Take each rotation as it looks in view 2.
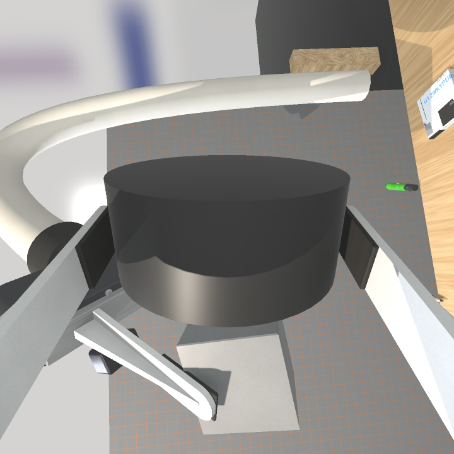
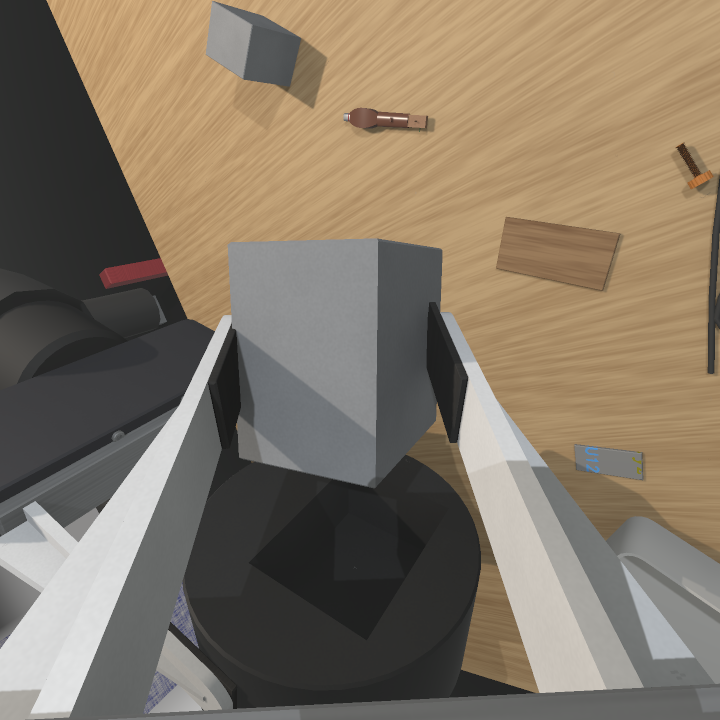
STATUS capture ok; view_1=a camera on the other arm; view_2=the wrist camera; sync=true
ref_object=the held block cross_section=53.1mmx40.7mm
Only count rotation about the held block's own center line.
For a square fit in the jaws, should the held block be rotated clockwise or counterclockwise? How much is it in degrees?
Counterclockwise, 28 deg
